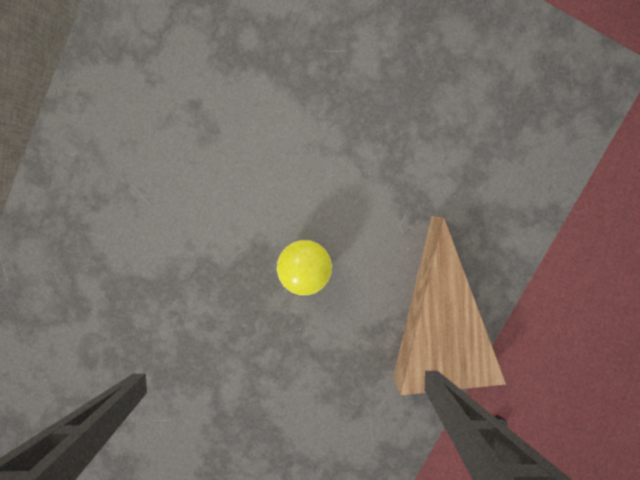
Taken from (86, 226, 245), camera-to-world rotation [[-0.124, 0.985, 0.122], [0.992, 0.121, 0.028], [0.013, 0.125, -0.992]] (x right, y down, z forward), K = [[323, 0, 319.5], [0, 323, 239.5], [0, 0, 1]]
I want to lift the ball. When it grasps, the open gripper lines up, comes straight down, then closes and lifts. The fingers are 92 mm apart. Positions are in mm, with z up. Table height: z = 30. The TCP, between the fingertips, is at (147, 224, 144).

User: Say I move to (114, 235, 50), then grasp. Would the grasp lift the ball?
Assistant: No

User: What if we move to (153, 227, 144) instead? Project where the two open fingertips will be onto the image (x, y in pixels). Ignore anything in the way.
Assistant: (155, 402) and (430, 399)

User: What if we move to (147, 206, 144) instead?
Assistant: (92, 377) and (372, 374)
